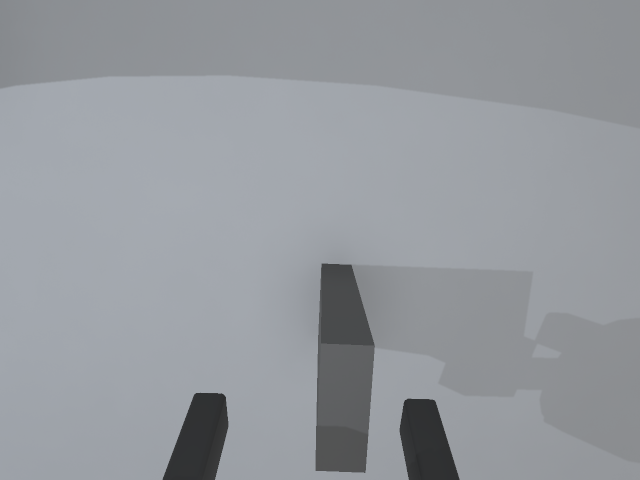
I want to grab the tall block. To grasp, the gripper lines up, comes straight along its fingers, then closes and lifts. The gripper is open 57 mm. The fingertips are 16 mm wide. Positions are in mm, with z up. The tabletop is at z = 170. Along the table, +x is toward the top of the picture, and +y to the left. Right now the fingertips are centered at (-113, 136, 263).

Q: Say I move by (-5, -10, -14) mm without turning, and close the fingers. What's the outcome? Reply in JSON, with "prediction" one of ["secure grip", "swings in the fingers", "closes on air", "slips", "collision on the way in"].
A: {"prediction": "secure grip"}
